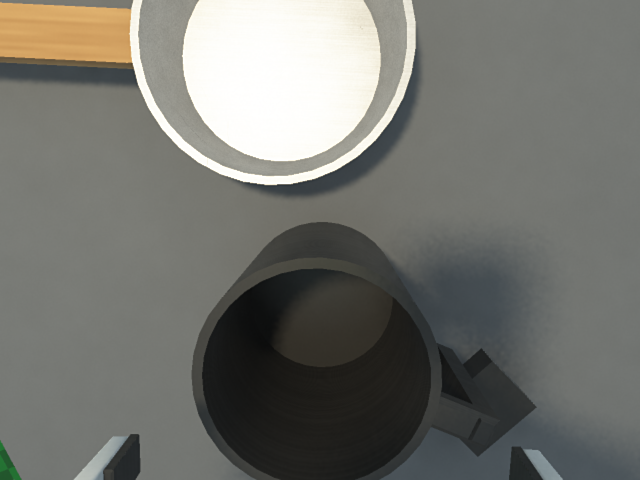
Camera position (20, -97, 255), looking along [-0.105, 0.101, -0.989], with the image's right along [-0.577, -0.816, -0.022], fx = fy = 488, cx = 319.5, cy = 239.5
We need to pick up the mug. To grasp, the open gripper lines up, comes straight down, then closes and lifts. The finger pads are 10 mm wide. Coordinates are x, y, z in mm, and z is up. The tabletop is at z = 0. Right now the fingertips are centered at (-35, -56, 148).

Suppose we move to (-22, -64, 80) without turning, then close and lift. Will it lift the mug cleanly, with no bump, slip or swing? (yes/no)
yes
